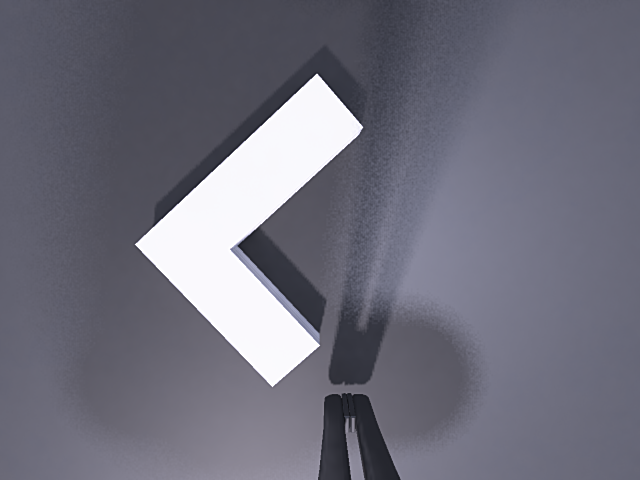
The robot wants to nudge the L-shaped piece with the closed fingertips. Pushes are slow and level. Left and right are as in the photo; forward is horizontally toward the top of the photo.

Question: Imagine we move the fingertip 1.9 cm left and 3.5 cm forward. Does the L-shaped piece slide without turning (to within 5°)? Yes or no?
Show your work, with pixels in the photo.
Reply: The push goes from (346, 400) to (294, 309).
In the photo, it goes mostly up.
The center of mass is at (252, 233).
The push's line passes through the center of mass.
Pushing up, through the center of mass, slides it with almost no turn.
Answer: Yes
